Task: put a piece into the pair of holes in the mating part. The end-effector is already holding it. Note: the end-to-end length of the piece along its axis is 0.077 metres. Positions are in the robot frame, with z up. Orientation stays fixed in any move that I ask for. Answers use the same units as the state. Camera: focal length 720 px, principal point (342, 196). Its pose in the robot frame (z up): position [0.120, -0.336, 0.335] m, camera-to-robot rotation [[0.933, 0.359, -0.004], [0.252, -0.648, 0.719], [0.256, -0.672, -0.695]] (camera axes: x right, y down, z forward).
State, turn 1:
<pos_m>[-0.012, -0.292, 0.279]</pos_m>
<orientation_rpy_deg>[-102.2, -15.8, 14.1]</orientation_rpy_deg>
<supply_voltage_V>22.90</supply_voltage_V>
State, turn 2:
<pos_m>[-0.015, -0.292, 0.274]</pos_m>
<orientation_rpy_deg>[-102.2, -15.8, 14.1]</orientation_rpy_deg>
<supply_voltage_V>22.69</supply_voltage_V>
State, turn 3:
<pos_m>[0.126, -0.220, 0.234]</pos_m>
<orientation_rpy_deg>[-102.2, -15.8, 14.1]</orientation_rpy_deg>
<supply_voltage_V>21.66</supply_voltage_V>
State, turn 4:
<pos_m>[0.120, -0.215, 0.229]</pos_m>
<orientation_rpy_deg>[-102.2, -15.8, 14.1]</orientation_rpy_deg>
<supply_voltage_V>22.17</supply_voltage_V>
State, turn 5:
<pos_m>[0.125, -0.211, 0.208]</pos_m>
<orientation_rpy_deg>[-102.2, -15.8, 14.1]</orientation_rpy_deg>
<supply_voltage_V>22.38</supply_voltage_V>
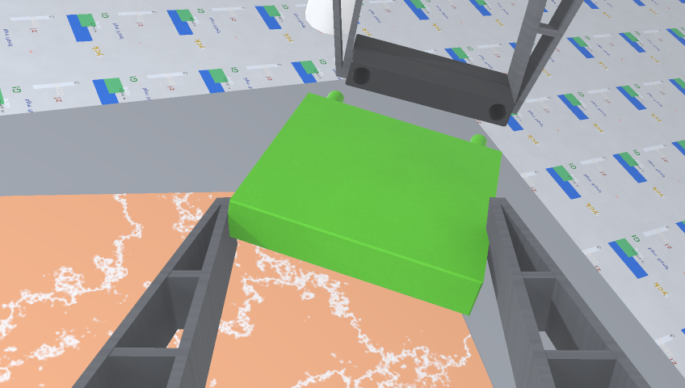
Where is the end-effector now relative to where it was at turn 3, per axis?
[-0.001, 0.009, -0.026]
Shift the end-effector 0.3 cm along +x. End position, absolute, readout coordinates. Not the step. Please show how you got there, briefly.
Now at [0.125, -0.211, 0.208]
Move by [0.003, 0.000, 0.000]
x: 0.125 + 0.003 = 0.128
y: -0.211 + 0.000 = -0.211
z: 0.208 + 0.000 = 0.208
=> [0.128, -0.211, 0.208]
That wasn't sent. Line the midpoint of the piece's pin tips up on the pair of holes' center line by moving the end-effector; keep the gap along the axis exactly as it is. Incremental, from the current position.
[0.007, 0.002, 0.004]
